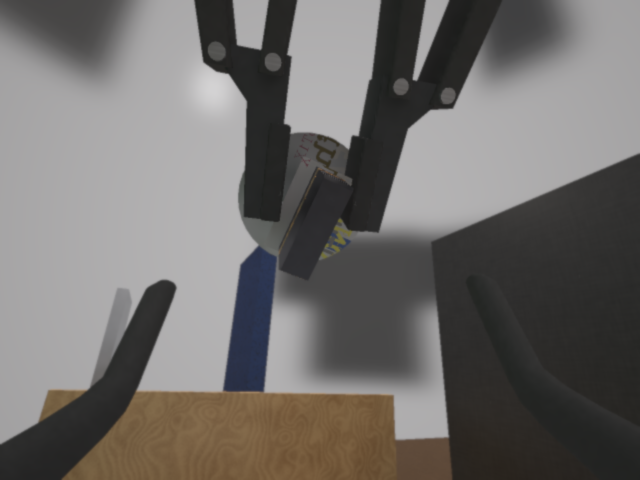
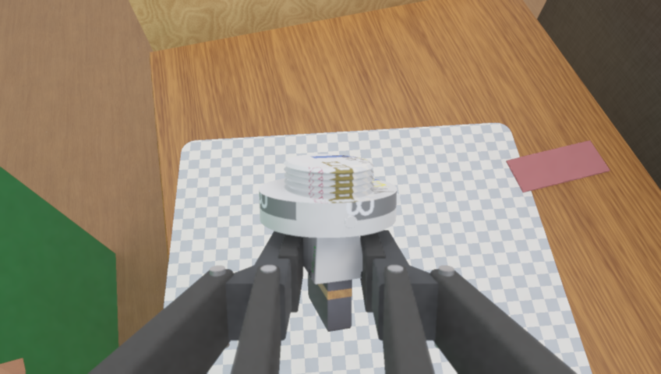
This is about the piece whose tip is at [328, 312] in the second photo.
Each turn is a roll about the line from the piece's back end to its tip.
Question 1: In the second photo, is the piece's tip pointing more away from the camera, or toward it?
away
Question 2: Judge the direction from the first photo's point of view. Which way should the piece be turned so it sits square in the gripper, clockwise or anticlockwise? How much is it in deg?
anticlockwise, 17°
